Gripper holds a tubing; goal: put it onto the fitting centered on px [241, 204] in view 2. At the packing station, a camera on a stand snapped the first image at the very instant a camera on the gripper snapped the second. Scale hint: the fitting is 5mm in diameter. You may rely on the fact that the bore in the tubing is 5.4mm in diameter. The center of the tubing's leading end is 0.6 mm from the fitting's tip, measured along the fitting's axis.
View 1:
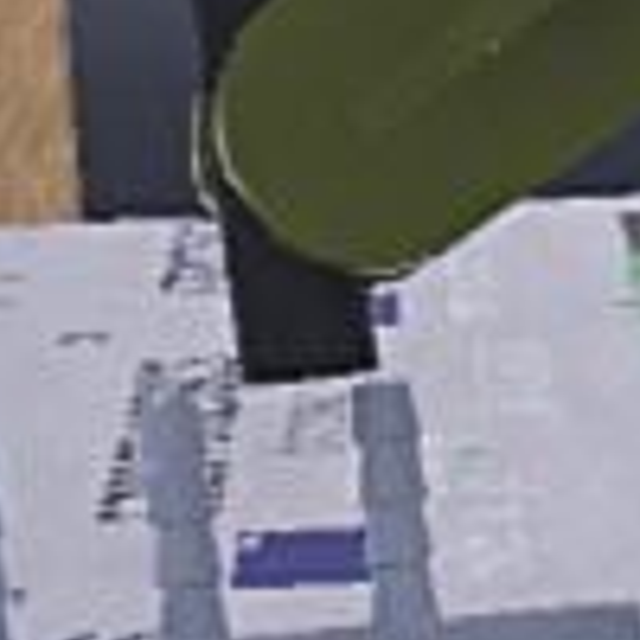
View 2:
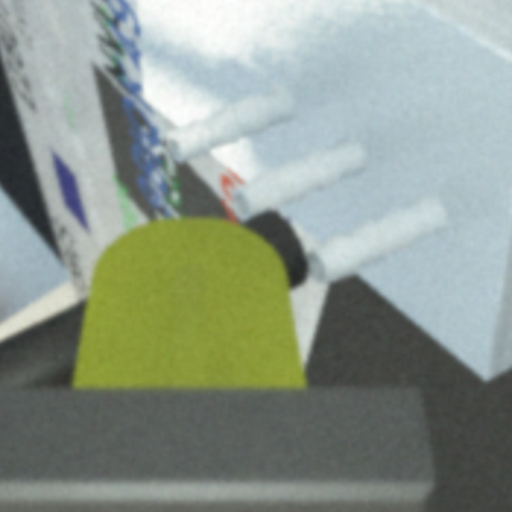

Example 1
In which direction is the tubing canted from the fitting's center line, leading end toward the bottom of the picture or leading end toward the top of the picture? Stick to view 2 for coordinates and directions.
Up
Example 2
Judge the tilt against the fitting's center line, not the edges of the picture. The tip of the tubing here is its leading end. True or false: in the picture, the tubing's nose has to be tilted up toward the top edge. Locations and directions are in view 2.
False
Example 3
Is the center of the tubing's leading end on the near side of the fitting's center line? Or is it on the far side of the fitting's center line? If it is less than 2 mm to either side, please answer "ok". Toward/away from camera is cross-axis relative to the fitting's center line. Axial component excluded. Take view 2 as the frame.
Near side
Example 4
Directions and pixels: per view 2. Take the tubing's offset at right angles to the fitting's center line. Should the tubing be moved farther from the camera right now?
Yes
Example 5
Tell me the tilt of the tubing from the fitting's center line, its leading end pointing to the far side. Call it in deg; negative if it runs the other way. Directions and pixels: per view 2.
-6
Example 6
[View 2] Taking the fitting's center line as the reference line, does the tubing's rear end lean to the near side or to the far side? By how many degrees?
Far side, 6 degrees
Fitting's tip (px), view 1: (170, 400)
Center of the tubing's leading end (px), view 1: (311, 379)
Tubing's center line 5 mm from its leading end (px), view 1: (301, 306)
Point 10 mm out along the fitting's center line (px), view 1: (154, 252)
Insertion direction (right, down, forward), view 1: [0.10, 0.99, 0.04]
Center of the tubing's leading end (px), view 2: (286, 246)
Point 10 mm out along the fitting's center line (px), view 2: (171, 234)
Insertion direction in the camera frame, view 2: [0.84, -0.39, 0.37]
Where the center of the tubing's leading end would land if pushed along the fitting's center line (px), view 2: (291, 244)
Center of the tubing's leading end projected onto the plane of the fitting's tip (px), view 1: (312, 388)
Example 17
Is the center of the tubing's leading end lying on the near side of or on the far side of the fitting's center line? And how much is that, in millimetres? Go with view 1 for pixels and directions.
Far side, 2.2 mm
